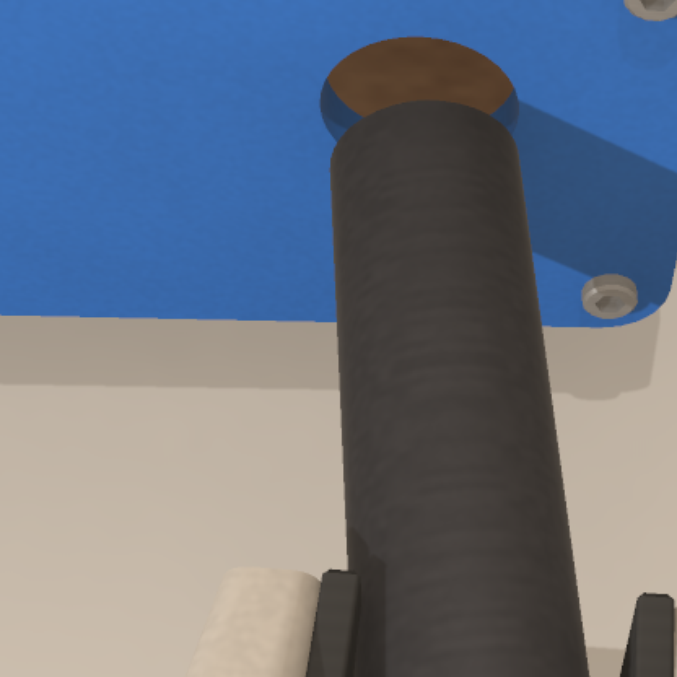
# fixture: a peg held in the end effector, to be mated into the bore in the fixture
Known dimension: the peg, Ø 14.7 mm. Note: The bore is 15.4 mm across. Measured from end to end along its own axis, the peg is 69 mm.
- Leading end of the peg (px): [423, 150]
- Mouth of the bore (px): [420, 109]
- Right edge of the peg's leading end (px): [496, 148]
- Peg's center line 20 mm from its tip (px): [442, 358]
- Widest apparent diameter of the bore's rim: 199 px
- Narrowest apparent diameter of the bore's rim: 137 px
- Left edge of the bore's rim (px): [319, 104]
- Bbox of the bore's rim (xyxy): [320, 37, 518, 174]
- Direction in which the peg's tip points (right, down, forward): [-0.15, -0.79, 0.59]
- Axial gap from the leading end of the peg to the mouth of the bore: 1.8 mm
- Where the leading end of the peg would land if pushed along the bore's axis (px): [424, 133]
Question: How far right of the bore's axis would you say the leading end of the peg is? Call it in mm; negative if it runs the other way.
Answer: 0.4
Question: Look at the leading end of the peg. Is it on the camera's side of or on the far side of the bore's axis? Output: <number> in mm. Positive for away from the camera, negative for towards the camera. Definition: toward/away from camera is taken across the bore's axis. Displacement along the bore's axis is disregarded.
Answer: 2.8
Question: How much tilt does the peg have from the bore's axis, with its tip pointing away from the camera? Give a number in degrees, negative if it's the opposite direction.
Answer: -0.4
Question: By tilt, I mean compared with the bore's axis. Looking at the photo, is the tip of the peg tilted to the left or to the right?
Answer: To the left.
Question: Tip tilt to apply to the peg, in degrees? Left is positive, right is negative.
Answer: -5.3°
